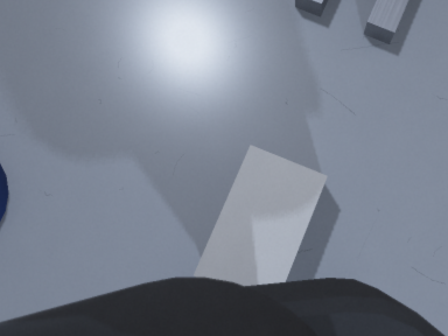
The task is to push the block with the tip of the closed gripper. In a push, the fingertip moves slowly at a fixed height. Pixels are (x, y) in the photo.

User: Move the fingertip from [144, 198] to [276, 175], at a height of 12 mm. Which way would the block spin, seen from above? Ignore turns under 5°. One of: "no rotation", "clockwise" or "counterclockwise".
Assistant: clockwise
